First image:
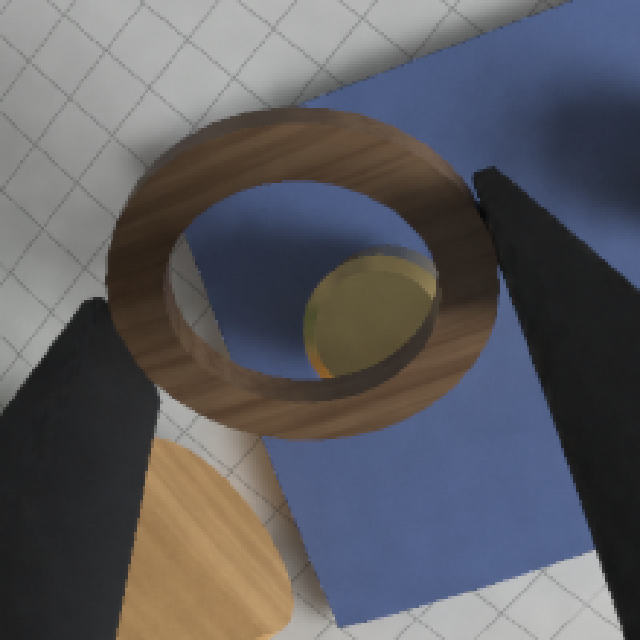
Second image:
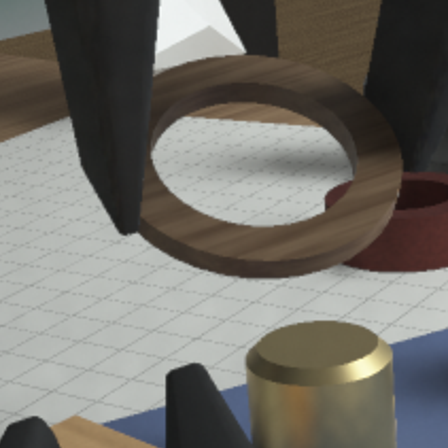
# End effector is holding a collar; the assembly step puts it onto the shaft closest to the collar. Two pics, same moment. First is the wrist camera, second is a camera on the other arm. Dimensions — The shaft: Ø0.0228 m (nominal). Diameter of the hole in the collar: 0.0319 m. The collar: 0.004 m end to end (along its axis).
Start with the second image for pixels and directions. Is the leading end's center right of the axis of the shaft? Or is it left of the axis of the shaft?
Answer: Left

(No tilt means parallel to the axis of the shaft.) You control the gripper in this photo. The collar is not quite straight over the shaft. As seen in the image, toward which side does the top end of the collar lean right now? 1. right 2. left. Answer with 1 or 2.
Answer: 1

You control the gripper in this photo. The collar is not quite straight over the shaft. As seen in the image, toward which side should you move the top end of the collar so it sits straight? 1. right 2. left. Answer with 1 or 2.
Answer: 2

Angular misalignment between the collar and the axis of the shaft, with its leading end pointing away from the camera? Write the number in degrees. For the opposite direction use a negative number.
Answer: 29

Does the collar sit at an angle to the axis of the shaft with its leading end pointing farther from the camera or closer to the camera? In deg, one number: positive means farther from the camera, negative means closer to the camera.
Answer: 29

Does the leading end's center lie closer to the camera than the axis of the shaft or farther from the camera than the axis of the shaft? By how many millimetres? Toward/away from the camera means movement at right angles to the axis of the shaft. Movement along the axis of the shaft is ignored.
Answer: 10.0 mm farther
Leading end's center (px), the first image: [302, 279]
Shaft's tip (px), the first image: [378, 333]
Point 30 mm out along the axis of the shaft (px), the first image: [357, 379]
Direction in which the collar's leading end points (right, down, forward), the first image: [0.02, -0.47, 0.88]
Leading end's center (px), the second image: [251, 170]
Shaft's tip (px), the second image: [317, 343]
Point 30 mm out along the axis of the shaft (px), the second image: [305, 156]
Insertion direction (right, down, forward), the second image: [0.09, 0.94, 0.32]
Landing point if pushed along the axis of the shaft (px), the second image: [263, 322]
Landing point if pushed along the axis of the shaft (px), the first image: [330, 259]

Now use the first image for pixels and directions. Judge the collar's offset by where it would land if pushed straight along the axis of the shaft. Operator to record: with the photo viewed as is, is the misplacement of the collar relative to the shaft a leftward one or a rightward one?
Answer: Leftward
